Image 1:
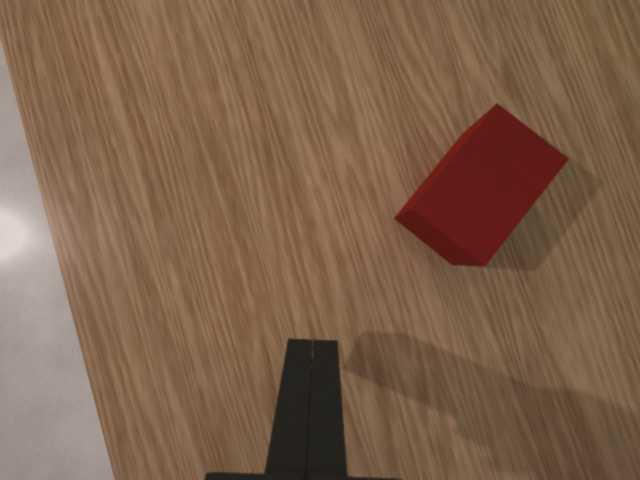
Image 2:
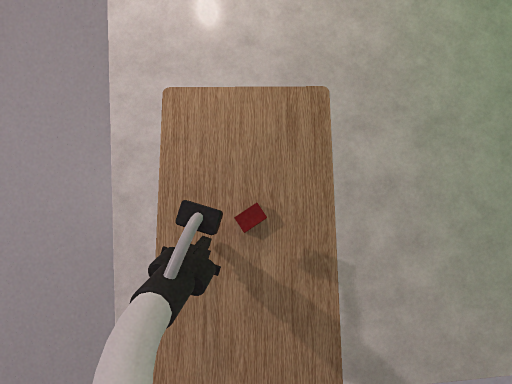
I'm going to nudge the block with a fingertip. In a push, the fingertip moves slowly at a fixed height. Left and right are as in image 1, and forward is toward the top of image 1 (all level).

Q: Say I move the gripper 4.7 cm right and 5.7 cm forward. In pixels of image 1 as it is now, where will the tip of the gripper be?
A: (444, 195)

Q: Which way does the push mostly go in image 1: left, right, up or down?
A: up

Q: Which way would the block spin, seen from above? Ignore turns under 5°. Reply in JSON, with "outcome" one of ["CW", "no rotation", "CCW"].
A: {"outcome": "CW"}
